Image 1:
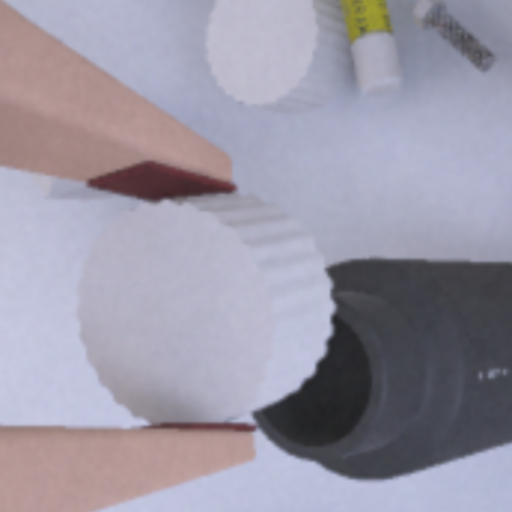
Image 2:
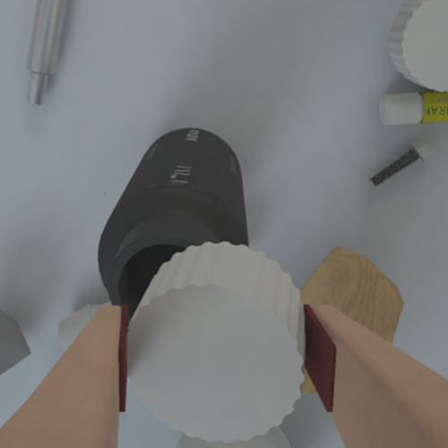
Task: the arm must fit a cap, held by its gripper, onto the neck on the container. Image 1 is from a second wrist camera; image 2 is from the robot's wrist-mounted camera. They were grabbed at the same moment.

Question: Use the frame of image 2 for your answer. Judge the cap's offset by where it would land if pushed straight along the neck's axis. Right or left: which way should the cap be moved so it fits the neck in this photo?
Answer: left

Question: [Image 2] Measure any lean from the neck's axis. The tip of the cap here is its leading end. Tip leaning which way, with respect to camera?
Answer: Toward the camera.

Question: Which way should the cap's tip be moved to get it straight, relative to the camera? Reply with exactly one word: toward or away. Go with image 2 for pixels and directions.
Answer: away

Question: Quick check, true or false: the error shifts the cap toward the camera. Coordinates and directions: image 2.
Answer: True

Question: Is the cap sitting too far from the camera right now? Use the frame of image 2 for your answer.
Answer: No

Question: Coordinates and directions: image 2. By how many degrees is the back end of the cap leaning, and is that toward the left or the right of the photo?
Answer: 7°, toward the left.
